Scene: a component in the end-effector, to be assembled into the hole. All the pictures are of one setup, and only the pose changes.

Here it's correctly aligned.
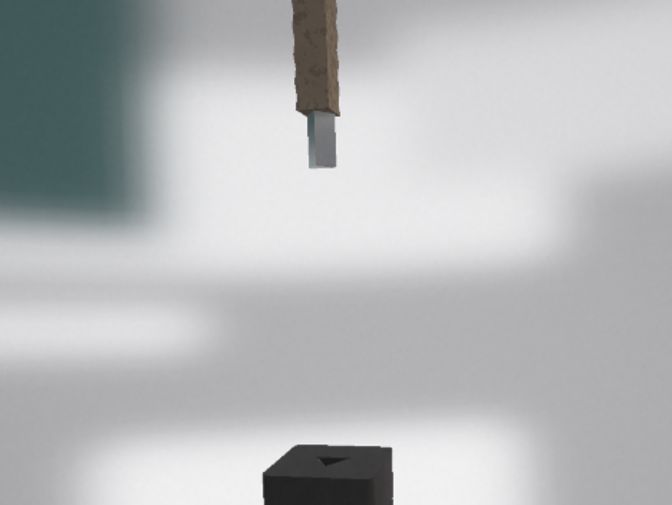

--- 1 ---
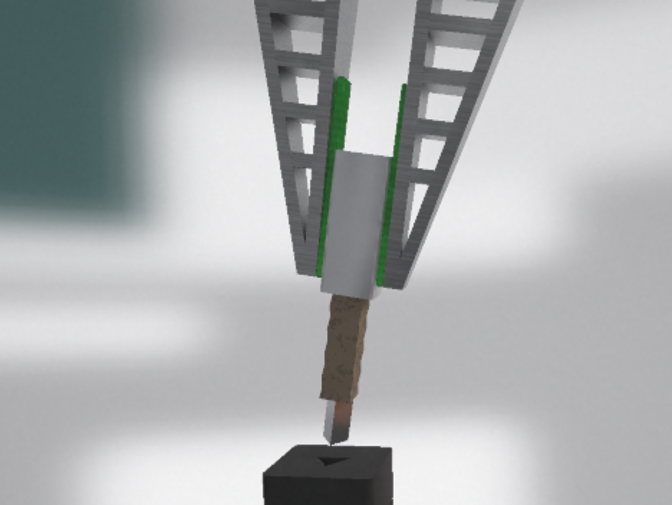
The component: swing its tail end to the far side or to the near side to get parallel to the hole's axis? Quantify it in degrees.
Far side, 5°
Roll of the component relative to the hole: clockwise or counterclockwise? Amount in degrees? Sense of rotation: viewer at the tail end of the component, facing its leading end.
Counterclockwise, 1°
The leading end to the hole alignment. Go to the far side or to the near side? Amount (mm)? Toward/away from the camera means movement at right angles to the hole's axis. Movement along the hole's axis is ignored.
Near side, 4.8 mm
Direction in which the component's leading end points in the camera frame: [-0.13, 0.96, 0.24]
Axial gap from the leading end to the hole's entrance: 2.5 mm

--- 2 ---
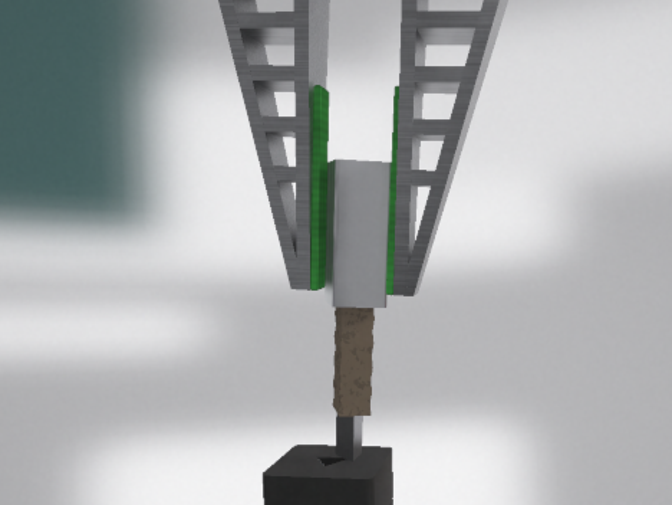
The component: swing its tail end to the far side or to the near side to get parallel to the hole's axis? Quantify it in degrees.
Far side, 3°
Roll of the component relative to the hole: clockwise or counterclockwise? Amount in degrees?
Counterclockwise, 23°
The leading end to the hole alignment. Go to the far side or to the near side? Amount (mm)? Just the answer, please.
Near side, 0.6 mm
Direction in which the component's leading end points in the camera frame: [-0.04, 0.97, 0.22]
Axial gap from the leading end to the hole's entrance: 0.3 mm
